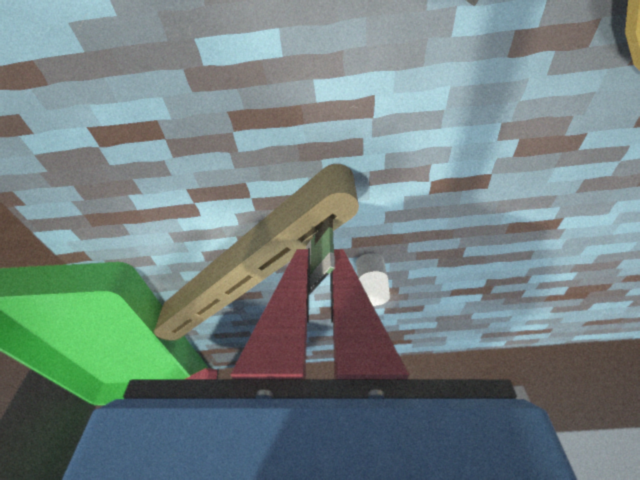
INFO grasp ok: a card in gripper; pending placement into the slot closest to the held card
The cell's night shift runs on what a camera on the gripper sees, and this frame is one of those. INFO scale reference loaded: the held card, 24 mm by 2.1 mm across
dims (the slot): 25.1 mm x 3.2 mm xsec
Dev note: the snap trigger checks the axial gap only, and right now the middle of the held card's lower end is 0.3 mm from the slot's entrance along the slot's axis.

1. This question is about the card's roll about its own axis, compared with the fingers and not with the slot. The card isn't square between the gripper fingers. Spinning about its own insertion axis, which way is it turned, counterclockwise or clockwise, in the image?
clockwise

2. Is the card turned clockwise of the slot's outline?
No.

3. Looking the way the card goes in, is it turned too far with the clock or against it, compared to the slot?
Against it

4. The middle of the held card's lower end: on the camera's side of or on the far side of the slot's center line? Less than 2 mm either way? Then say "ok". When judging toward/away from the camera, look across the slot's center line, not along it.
far side

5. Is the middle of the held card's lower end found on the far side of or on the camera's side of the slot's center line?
far side

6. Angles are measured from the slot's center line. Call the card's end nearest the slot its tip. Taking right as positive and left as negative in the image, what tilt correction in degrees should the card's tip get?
-2°
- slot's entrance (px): (316, 228)
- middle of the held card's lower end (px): (318, 232)
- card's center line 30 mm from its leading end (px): (318, 279)
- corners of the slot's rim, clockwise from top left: (297, 239), (332, 213), (337, 217), (301, 242)
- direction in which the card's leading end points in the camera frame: [0.00, -0.70, 0.71]
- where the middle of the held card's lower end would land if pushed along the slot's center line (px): (318, 232)
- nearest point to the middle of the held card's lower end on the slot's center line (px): (316, 229)
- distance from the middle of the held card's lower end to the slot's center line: 3 mm
